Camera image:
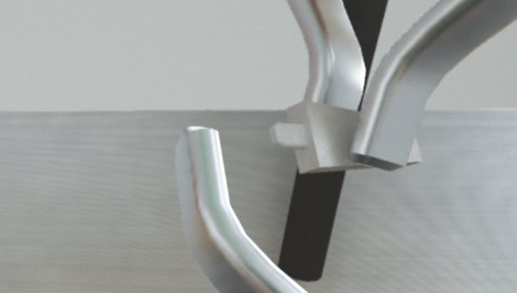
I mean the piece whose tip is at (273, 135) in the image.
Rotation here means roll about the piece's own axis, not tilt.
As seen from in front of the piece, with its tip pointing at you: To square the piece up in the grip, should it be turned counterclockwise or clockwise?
clockwise
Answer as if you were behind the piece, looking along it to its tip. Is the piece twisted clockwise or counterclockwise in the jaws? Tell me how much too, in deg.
27° clockwise
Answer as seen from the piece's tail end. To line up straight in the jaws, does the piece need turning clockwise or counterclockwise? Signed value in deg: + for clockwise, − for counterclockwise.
-27
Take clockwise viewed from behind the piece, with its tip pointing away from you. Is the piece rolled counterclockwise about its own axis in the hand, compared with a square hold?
no
